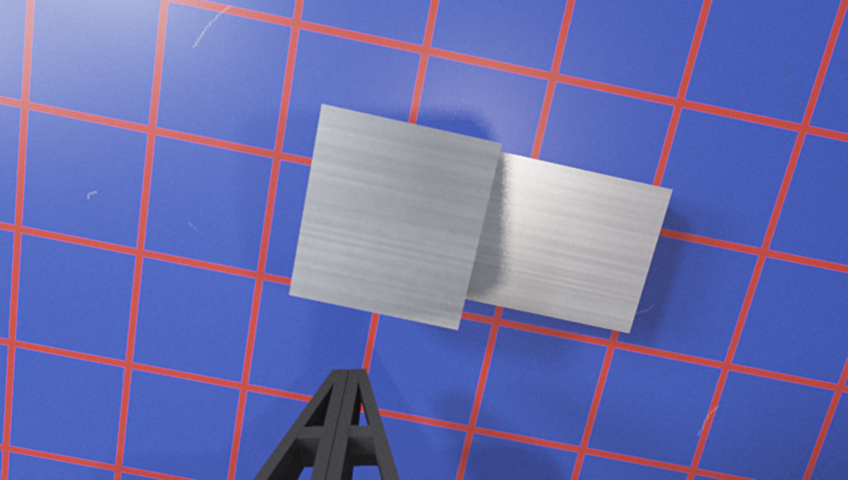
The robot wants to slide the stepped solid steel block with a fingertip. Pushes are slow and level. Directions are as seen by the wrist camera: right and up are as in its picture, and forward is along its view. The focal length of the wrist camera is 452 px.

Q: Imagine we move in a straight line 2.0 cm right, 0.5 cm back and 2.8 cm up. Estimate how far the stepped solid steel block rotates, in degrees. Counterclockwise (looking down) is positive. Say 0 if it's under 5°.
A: 0
